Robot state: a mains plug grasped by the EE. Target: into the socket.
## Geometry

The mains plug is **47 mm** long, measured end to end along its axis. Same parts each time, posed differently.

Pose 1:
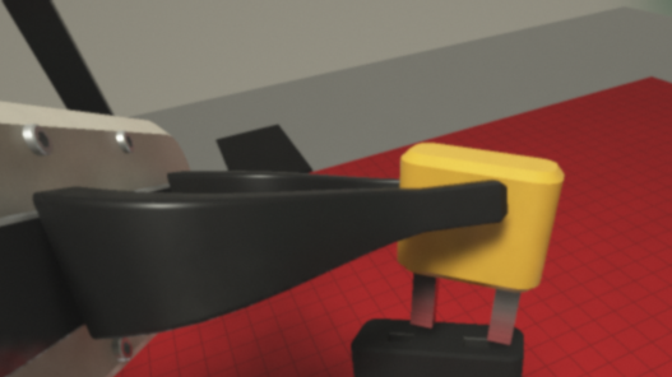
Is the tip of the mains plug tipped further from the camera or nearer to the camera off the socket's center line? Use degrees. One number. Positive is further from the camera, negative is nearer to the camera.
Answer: 5

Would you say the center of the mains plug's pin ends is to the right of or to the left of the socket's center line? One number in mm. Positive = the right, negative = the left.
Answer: 6.6

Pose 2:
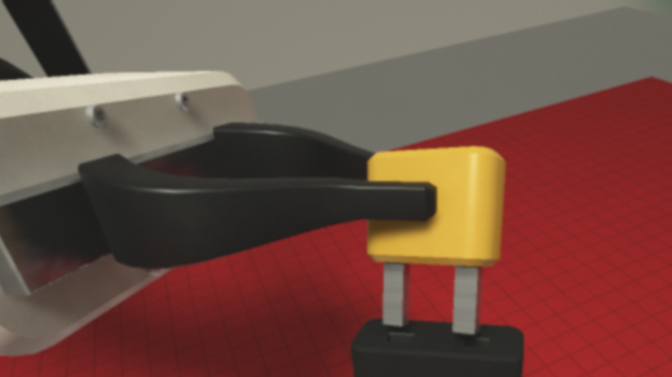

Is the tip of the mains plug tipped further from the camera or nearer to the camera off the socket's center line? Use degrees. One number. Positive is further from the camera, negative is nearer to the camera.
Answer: -18

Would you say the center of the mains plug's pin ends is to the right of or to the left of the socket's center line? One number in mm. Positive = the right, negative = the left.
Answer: -2.0

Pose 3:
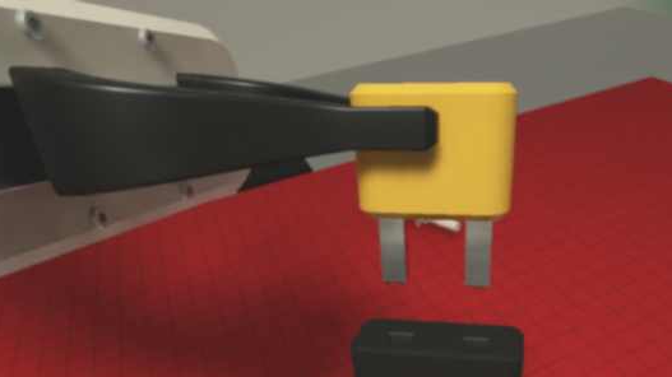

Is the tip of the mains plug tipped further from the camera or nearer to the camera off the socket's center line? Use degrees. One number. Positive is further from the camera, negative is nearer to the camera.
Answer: 0

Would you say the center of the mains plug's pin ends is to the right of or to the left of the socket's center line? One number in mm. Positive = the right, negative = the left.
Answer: 0.0

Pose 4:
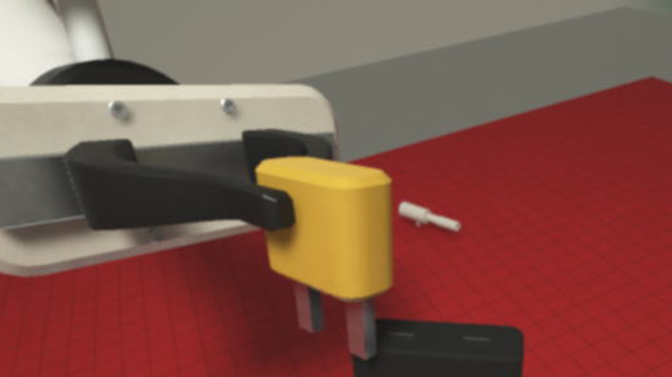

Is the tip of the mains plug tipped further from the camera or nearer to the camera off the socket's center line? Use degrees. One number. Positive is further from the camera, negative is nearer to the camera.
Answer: 1

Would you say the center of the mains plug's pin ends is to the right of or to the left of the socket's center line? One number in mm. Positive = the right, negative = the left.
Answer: -28.3
